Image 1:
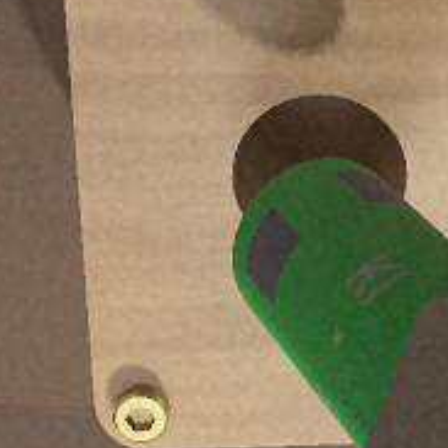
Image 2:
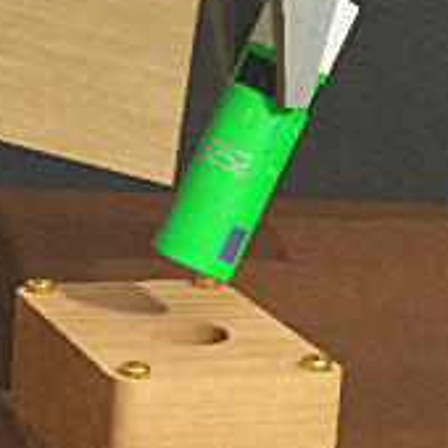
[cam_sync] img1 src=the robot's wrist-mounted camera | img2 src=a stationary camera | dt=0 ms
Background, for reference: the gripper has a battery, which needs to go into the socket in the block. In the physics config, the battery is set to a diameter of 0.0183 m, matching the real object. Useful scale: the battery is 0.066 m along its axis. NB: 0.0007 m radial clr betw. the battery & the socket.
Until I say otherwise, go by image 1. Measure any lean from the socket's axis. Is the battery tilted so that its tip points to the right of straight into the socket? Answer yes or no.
no
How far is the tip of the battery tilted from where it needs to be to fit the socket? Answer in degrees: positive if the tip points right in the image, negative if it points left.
-24°
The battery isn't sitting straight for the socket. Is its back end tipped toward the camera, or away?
Toward
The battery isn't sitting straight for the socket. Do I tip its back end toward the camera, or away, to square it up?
Away
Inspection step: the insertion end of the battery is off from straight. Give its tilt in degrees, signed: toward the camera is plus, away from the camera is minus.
-5°
